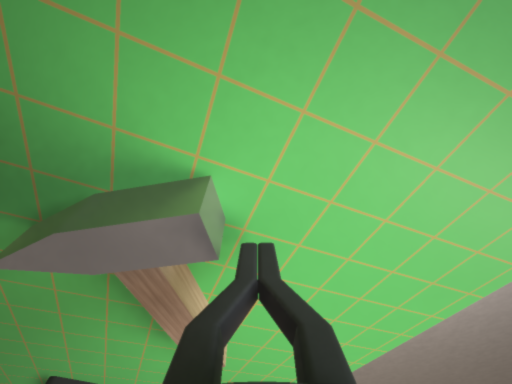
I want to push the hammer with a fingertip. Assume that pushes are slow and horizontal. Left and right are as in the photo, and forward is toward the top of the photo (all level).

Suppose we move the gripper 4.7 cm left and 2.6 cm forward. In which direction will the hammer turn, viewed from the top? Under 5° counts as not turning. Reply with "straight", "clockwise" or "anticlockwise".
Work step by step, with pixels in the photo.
The push goes from (257, 255) to (169, 223).
In the photo, it goes mostly left.
The center of mass is at (134, 238).
The push's line passes above the center of mass.
Pushing left, above the center of mass, turns it counterclockwise.
Answer: anticlockwise

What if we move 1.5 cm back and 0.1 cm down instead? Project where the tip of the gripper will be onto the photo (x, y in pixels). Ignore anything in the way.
(257, 270)

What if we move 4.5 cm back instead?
(257, 297)

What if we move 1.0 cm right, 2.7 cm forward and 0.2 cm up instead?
(276, 224)

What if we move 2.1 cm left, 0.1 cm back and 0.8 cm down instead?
(223, 245)
